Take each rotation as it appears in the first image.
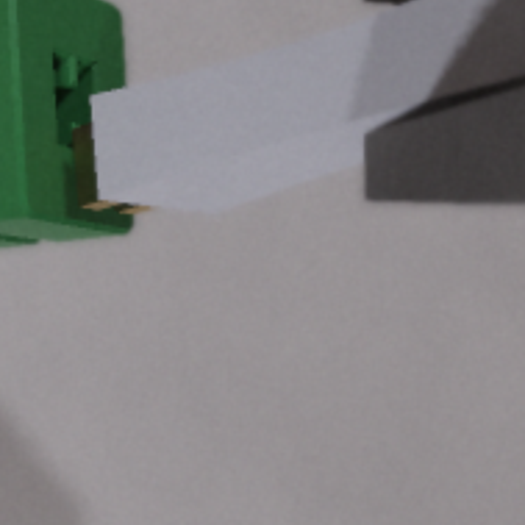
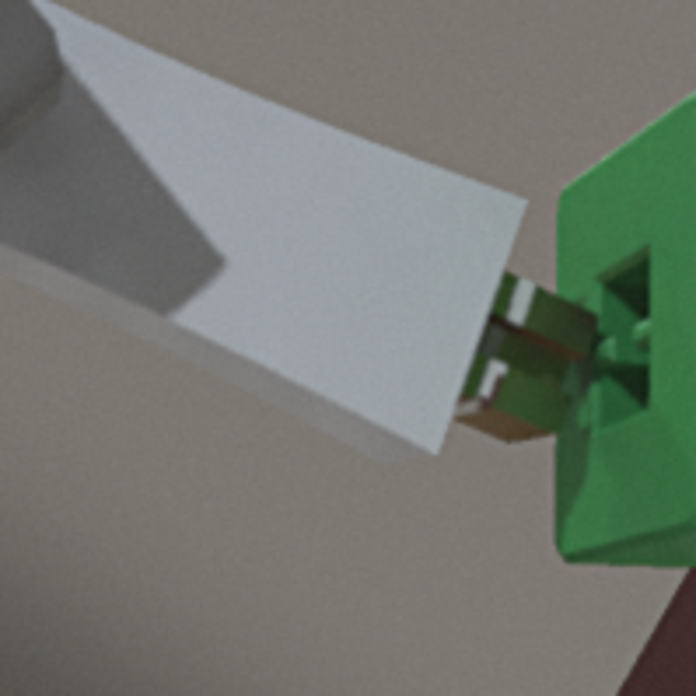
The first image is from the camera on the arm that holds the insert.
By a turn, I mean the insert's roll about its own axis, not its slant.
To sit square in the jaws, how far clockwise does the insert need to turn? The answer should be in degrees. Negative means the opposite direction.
-2
